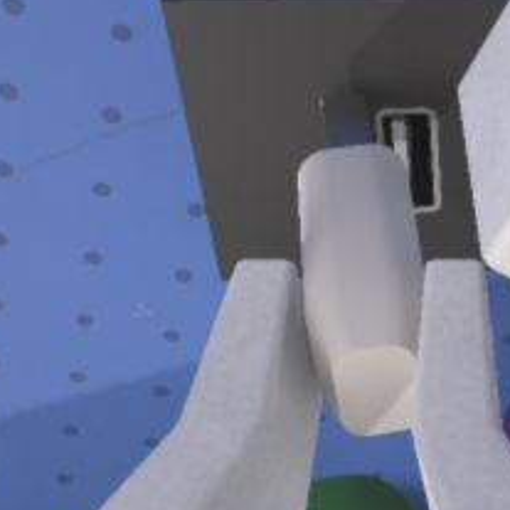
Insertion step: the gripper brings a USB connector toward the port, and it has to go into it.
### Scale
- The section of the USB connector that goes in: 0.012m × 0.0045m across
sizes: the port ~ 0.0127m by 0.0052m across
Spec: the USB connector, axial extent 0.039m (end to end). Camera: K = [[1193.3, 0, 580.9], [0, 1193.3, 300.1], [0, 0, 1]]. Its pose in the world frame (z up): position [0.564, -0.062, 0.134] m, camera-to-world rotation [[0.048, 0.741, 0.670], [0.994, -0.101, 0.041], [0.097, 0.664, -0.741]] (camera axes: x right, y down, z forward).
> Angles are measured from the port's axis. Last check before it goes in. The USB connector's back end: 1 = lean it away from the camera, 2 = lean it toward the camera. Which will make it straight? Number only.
1
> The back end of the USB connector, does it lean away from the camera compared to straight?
No
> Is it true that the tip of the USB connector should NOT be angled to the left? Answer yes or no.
yes
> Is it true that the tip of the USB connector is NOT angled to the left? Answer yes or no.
no
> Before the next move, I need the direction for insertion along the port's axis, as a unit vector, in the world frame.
[0.00, 0.00, -1.00]
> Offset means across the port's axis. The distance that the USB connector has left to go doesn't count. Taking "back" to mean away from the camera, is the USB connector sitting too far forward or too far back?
too far forward
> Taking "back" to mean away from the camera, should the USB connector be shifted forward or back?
back
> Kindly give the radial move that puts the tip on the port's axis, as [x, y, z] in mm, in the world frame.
[4.5, 5.6, 0.0]
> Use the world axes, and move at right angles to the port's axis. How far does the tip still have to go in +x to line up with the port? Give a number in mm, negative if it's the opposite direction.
4.5
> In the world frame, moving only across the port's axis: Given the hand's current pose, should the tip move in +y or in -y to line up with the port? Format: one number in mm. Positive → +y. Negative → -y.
5.6
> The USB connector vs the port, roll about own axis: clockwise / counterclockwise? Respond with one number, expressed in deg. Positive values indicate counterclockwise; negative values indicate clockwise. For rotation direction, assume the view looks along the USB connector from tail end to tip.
2
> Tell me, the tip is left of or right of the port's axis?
left
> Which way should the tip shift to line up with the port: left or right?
right
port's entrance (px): (409, 161)
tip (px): (350, 143)
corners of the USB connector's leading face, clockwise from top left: (321, 96), (364, 92), (378, 187), (337, 192)
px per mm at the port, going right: 9.1
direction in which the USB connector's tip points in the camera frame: [-0.20, -0.63, 0.75]
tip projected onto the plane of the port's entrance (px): (351, 133)
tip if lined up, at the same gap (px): (408, 172)
